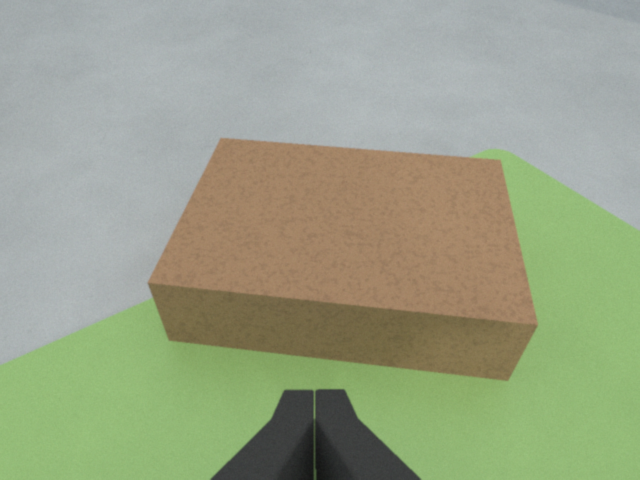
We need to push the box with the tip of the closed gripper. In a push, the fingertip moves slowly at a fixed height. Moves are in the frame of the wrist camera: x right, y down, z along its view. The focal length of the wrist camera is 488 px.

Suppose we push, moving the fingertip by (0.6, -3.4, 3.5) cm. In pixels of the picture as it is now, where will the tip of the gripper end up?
(332, 290)

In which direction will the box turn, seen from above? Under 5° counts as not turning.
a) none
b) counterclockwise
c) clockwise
a

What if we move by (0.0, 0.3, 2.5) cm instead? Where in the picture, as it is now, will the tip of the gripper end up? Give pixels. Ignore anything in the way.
(315, 403)

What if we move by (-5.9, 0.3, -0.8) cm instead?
(91, 446)

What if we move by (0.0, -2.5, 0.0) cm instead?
(314, 336)

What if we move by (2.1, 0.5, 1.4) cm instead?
(383, 422)
